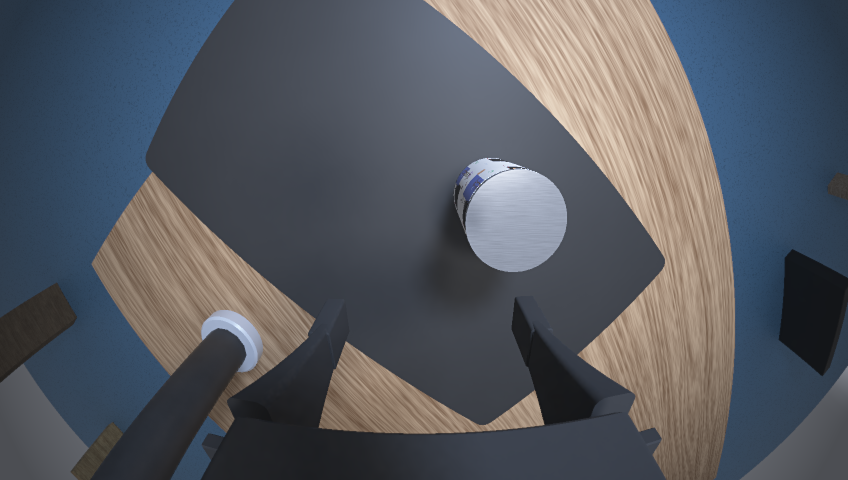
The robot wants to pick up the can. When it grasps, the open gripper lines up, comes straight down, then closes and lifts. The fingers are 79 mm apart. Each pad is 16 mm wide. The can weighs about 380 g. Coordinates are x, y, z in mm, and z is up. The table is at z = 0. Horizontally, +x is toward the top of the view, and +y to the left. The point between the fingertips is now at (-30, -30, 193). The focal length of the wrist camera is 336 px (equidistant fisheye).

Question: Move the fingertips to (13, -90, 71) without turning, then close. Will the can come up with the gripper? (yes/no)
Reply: yes

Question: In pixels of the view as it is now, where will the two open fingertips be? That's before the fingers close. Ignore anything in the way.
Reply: (456, 186) and (552, 187)
